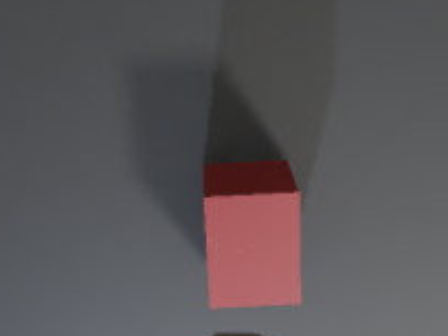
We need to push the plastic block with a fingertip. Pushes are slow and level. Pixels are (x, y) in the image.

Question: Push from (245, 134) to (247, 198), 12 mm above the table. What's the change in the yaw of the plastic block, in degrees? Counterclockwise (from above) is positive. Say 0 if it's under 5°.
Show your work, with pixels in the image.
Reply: In the image, it goes mostly down.
The center of mass is at (250, 232). Projected to the push's height, it's at (248, 225).
The push's line passes through the center of mass.
Pushing down, through the center of mass, slides it with almost no turn.
Answer: 0
